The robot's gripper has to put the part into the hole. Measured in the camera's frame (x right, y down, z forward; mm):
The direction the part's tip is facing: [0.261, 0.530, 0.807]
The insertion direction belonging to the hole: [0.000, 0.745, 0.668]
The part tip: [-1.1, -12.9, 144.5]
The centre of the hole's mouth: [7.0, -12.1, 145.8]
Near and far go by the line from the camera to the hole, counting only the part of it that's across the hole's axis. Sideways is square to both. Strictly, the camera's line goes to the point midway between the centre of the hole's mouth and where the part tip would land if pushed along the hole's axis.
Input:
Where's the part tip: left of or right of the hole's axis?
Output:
Left
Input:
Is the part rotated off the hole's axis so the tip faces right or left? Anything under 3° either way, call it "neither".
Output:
Right
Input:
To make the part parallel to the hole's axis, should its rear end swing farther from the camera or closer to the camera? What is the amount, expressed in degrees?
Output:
Farther, 15°
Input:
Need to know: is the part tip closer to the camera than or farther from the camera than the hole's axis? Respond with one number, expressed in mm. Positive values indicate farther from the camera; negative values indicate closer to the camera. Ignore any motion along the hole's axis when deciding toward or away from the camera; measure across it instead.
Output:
-0.6
